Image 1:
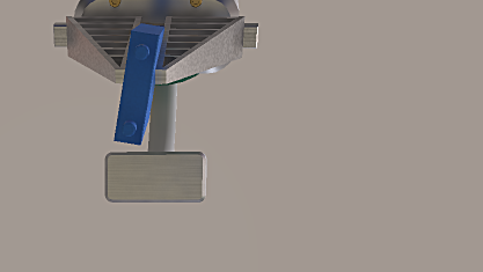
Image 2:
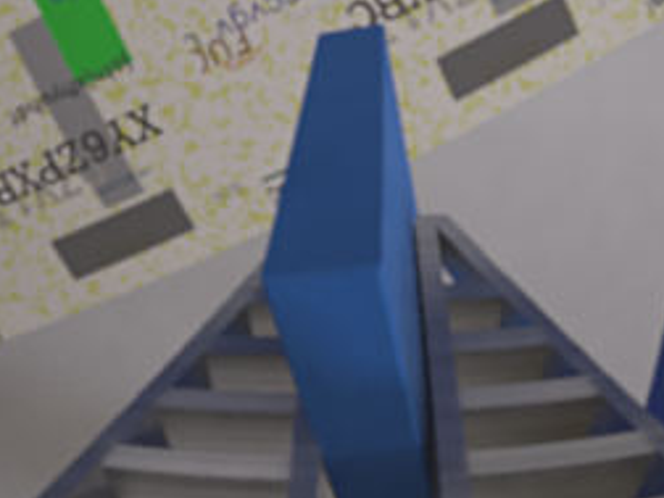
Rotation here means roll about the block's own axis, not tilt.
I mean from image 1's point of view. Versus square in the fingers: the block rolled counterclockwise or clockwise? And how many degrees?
Clockwise, 9°
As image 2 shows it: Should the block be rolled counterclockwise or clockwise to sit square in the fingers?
Clockwise
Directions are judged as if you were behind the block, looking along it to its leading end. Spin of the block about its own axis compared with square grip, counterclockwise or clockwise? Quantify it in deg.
Counterclockwise, 9°
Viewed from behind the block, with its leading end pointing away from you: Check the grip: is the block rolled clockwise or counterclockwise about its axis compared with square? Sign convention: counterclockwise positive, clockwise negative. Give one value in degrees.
9
